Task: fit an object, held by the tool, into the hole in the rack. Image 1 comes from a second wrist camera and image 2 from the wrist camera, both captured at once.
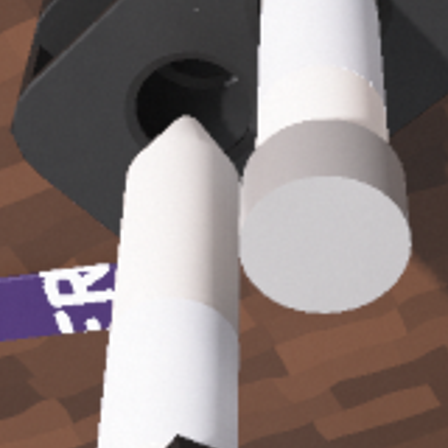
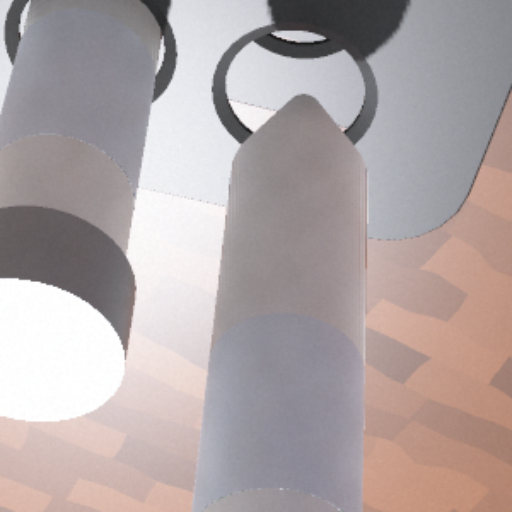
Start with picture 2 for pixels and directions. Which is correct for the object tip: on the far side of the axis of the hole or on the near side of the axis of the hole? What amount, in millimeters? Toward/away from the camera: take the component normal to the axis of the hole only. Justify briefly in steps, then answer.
Picture 2: leading end at (304, 108), hole at (295, 95)
Picture 1: leading end at (187, 128), hole at (193, 114)
Let g be the gap along the axis, d the offset away from picture 2's camera, and s the offset to the right in picture 2
s ≈ 1.2 mm
In picture 2 it looks 1.4 mm out along the axis: 0.57 g + 0.82 d = 1.4
In picture 1 it looks 2.1 mm out along the axis: 0.55 g - 0.41 d + 0.73 s = 2.1
Solving: g = 2.3 mm, d = 0.1 mm
Answer: 0.1 mm to the far side

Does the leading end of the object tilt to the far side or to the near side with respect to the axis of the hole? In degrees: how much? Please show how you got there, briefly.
Leading end at (304, 108)
50 mm back along its center line: (286, 379)
If it were straight, that would be at (288, 386)
The difference has a component of 7.3 px to the near side
At about 6.66 px/mm, that's 7.3 / 6.66 = 1.1 mm
Its tail end leans asin(1.1 / 50) = 1° that way, so its leading end points to the far side
Answer: 1 deg to the far side

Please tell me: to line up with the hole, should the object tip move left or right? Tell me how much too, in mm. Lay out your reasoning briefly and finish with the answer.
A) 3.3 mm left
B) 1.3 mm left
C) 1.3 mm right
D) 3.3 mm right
Leading end at (304, 108), hole at (295, 95)
Gap along the axis ≈ 2.3 mm
Pushed straight in, it lands at (304, 97)
Its miss has a component of 9.8 px right
Scale that way ≈ 7.84 px/mm
Offset = 9.8 / 7.84 = 1.3 mm
Answer: B

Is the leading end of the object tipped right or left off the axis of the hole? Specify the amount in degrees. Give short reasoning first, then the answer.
Leading end at (304, 108)
50 mm back along its center line: (286, 379)
If it were straight, that would be at (288, 386)
The difference has a component of 2.3 px left
At about 9.41 px/mm, that's 2.3 / 9.41 = 0.2 mm
Its tail end leans asin(0.2 / 50) = 0° that way
Answer: 0 deg
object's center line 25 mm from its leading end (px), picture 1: (181, 230)
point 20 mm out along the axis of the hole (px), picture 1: (186, 192)
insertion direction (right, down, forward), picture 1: [0.01, -0.75, 0.67]
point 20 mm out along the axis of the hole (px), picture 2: (288, 194)
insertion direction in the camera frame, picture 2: [-0.01, -0.77, 0.64]
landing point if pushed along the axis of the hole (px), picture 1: (188, 119)

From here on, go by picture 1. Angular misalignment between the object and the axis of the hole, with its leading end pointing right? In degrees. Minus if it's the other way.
-1

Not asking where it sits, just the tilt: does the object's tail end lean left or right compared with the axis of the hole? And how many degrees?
1 deg right
